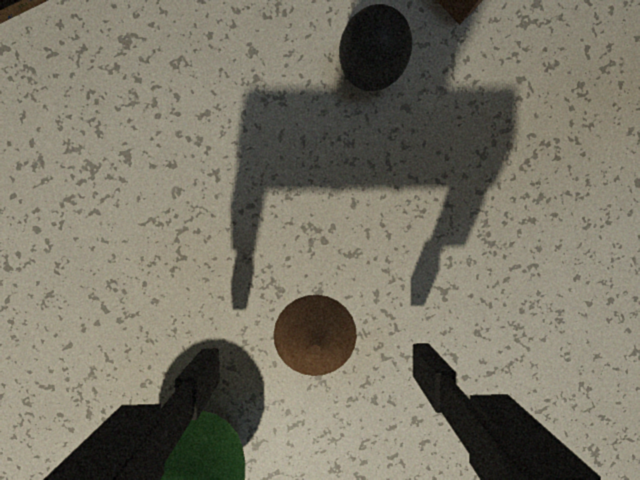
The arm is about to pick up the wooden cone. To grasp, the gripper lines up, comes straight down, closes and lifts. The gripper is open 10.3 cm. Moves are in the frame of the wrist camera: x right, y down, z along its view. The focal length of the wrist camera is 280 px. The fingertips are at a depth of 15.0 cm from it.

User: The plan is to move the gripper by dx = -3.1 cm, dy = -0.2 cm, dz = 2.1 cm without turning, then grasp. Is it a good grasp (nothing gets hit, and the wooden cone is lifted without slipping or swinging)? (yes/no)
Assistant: no

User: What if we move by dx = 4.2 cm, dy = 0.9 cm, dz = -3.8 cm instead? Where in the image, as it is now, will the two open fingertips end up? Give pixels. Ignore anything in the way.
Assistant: (292, 432) and (549, 424)

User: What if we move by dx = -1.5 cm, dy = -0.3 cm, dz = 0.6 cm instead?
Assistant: (197, 355) and (382, 350)

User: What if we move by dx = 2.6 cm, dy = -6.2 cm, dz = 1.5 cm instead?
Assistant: (272, 247) and (447, 243)

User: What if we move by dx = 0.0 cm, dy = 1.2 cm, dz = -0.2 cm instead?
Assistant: (218, 391) and (413, 385)

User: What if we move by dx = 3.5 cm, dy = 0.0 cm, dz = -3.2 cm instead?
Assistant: (276, 398) and (518, 392)

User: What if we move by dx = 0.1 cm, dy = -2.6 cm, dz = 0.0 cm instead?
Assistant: (221, 316) and (413, 312)
